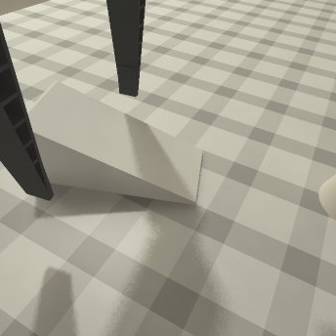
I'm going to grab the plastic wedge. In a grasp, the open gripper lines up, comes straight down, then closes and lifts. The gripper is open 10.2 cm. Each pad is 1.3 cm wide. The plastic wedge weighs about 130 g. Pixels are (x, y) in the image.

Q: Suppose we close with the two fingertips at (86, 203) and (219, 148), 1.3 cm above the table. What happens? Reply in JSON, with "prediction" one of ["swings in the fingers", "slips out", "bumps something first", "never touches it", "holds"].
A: {"prediction": "slips out"}
